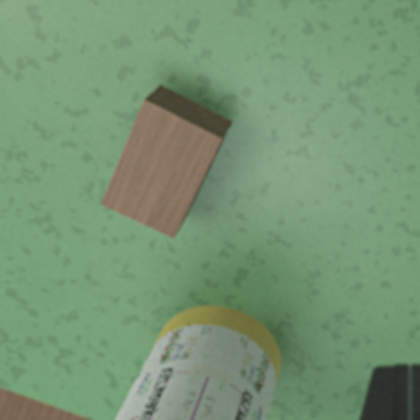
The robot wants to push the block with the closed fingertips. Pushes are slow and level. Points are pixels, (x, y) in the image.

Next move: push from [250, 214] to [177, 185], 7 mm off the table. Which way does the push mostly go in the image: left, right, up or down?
left

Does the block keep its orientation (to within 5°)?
No
